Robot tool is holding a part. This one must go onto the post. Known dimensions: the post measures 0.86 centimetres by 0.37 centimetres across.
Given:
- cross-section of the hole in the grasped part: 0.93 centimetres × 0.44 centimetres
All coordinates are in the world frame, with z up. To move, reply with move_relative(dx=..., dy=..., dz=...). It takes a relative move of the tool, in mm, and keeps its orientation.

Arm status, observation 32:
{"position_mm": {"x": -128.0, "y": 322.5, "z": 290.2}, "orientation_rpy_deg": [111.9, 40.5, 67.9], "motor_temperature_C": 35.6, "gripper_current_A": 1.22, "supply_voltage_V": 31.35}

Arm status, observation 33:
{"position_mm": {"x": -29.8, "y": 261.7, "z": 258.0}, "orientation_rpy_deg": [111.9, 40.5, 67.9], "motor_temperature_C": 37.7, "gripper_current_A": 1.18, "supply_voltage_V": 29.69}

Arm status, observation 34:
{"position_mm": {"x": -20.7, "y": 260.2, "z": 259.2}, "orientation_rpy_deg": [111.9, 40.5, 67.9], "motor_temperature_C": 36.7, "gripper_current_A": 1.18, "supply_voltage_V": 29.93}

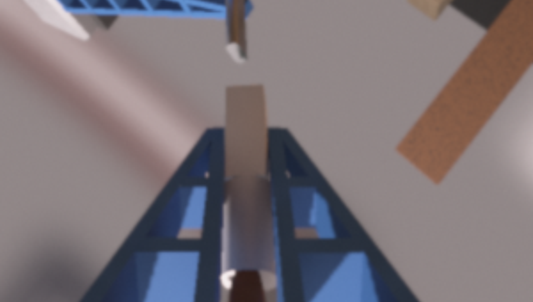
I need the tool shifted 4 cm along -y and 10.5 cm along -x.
move_relative(dx=-105.0, dy=-40.0, dz=0.0)

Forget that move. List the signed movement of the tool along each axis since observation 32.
{"x": 107.3, "y": -62.3, "z": -31.0}
